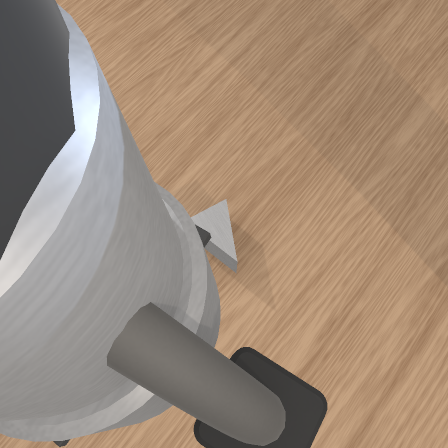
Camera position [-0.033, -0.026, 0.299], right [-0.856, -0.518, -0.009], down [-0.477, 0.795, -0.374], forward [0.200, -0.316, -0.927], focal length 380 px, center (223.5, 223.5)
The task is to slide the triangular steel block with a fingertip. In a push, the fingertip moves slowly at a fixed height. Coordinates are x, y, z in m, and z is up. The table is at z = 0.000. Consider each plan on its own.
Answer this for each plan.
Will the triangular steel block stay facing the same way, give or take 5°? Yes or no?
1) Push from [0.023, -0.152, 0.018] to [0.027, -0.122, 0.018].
No
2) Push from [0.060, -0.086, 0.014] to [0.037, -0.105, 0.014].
No
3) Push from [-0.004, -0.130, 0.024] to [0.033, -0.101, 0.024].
No
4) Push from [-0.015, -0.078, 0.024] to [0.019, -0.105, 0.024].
No
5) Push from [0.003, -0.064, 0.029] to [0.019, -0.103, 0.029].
No
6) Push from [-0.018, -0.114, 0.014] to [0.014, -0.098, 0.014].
No
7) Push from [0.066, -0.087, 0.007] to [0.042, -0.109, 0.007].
No
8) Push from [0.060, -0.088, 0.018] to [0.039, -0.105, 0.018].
No
